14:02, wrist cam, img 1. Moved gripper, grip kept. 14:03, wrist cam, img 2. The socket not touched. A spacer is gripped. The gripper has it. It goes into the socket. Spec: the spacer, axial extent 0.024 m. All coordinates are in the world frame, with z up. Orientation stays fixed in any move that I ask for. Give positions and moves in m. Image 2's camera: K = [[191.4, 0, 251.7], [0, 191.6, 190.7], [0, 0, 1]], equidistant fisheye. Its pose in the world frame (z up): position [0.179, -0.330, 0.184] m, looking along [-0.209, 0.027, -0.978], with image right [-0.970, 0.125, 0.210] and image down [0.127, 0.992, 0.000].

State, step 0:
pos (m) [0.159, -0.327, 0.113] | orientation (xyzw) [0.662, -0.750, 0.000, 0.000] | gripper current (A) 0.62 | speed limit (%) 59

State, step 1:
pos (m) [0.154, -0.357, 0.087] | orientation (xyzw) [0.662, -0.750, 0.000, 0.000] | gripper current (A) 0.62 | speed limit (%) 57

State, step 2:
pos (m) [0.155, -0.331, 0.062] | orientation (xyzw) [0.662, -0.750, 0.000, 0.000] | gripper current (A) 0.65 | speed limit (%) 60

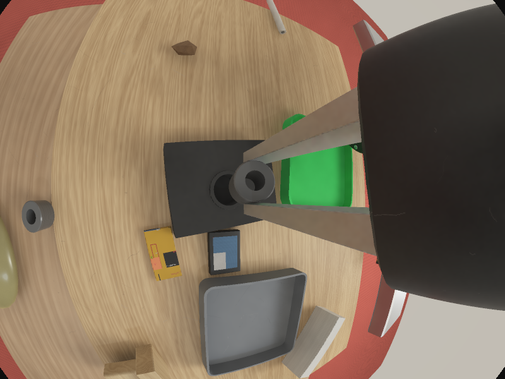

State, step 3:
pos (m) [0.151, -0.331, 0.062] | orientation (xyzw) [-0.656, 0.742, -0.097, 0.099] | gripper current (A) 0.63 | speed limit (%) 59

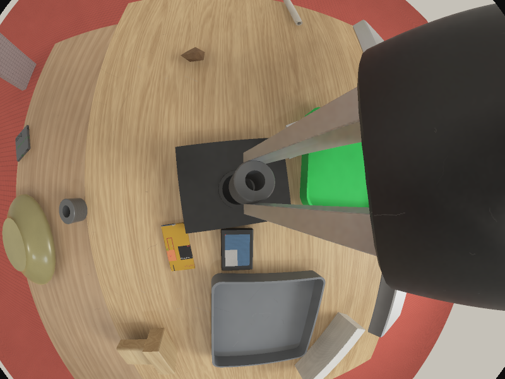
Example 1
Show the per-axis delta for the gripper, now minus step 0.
[-0.008, -0.004, -0.051]

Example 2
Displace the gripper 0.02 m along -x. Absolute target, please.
[0.131, -0.331, 0.062]
